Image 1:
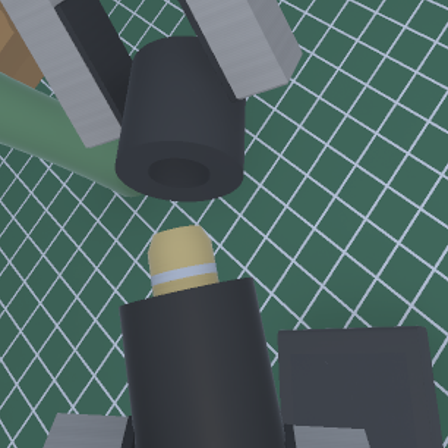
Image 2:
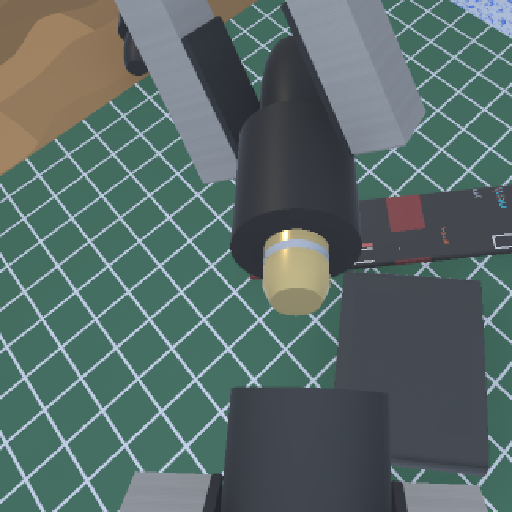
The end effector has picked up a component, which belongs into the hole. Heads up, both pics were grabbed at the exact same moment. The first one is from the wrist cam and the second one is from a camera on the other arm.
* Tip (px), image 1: (176, 231)
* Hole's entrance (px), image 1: (179, 173)
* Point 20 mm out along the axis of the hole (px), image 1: (169, 280)
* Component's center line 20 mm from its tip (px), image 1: (197, 358)
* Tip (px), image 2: (296, 302)
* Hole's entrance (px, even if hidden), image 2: (310, 391)
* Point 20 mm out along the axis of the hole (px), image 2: (315, 260)
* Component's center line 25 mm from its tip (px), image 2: (296, 179)
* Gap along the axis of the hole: 12.8 mm
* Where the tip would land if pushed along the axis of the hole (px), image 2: (291, 390)
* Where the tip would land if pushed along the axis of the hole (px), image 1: (183, 164)

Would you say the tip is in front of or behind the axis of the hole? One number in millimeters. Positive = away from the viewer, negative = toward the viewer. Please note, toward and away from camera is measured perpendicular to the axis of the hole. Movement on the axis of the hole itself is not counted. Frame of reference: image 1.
-3.9

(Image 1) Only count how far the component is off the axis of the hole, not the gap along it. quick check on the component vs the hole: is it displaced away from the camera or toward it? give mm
toward the camera, 3.9 mm

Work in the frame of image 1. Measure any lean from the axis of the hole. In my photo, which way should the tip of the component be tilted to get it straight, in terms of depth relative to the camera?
Away from the camera

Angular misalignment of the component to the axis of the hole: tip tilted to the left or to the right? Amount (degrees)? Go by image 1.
15° left

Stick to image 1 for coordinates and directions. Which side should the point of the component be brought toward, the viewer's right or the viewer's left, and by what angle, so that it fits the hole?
The viewer's right, 15°
